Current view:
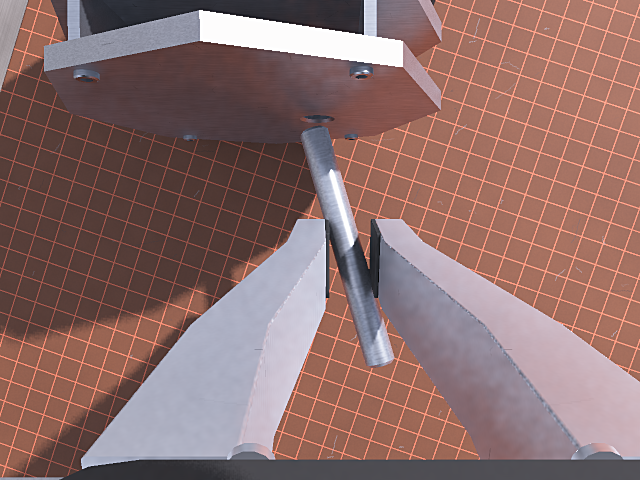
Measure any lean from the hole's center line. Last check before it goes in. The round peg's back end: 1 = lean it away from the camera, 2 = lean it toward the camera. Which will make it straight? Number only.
1

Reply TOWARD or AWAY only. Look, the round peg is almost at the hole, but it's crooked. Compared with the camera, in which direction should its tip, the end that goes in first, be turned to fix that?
TOWARD

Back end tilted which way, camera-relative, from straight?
Toward the camera.

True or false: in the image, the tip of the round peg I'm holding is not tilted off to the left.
False

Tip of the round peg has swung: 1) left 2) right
1

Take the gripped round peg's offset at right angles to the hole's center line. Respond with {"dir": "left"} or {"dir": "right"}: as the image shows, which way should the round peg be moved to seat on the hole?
{"dir": "right"}

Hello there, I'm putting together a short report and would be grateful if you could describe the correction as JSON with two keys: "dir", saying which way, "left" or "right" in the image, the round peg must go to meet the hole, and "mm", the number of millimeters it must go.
{"dir": "right", "mm": 1.4}

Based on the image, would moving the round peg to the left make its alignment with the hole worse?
Yes
